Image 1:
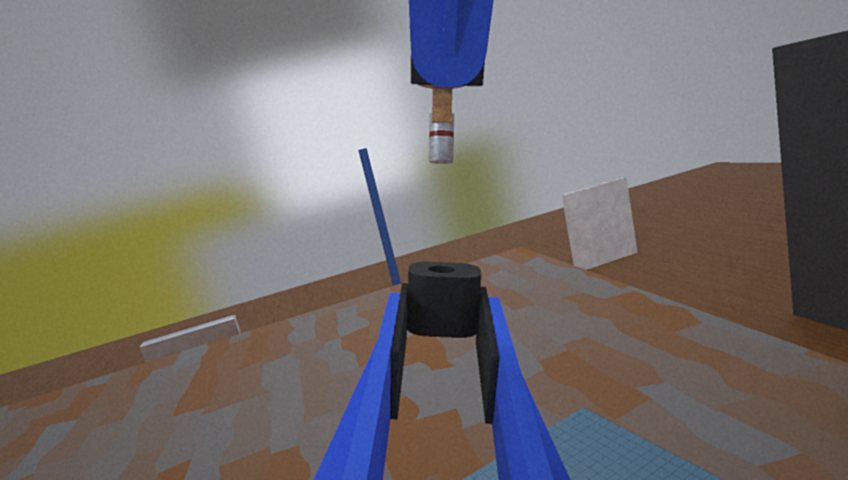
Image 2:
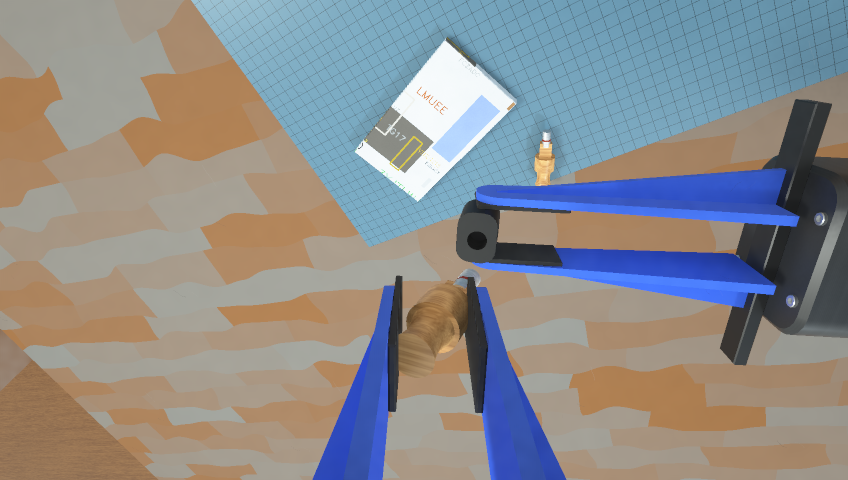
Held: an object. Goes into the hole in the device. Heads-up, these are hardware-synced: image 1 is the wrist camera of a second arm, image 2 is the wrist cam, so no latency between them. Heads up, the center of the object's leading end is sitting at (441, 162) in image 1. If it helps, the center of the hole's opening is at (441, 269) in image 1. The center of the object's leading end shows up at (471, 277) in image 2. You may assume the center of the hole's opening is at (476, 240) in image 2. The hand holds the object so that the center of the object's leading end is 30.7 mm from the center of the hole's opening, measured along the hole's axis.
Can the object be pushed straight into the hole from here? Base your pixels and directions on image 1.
No. Swing the object's rear end 12.2 degrees towards the camera, pivoting on its tip. Shift the object 1.5 mm right and 1.0 mm away from the camera. Then slide it straight in.

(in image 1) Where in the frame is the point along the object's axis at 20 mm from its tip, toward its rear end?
(442, 89)

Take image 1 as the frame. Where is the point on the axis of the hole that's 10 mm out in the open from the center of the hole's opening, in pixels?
(443, 235)

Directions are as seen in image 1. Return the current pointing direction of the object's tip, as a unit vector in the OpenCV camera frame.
[-0.02, 1.00, 0.00]

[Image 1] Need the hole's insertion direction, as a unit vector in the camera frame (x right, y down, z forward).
[-0.04, 0.98, 0.21]

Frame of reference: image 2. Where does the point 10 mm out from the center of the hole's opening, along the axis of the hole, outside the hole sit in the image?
(474, 250)

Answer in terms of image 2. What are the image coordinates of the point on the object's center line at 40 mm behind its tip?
(424, 338)

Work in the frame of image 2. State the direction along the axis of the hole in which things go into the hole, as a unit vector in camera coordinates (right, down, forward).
[0.19, -0.36, 0.92]

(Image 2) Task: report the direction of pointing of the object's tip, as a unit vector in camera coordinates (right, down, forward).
[0.39, -0.35, 0.85]

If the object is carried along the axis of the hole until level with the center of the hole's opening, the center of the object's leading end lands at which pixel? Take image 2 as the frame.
(479, 244)

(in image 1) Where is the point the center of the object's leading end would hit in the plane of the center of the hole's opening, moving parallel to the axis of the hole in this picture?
(436, 269)

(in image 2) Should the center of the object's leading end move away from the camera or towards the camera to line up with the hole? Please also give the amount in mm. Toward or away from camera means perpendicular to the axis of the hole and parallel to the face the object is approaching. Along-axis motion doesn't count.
Towards, 1.4 mm
